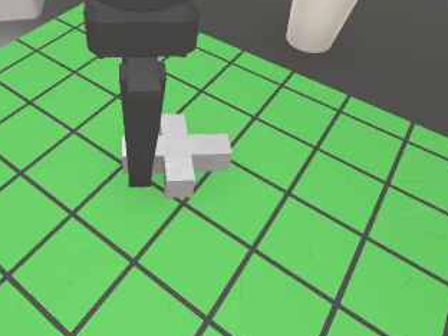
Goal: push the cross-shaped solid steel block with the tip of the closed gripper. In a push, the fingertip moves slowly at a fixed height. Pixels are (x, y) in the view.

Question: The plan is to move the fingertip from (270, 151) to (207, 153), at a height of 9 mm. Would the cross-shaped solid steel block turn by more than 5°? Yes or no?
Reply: No
